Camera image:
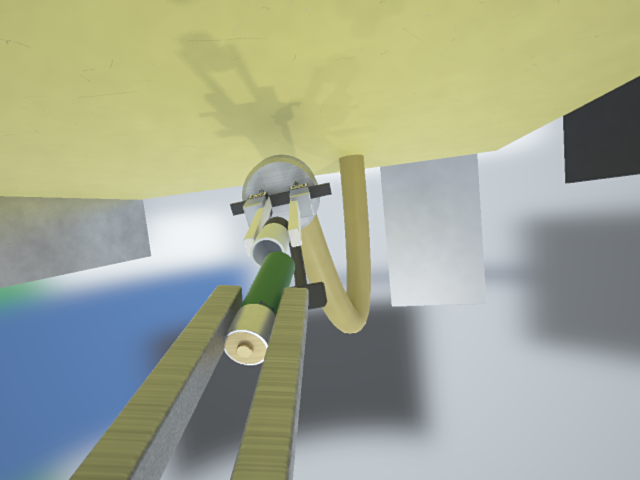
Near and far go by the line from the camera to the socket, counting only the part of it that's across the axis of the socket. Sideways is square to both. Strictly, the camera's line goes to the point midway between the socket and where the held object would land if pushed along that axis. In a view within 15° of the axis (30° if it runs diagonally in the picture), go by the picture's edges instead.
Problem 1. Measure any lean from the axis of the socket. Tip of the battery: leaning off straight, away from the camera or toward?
Toward
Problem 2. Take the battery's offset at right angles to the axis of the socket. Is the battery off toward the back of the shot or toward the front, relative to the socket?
Toward the front
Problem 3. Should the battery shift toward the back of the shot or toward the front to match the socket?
Toward the back
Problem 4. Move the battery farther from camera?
Yes
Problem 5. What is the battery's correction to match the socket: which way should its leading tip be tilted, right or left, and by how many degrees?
Left, 2.2 degrees
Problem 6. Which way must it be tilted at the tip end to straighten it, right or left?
left
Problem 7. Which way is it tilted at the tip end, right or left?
right
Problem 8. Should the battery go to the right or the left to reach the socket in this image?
The left
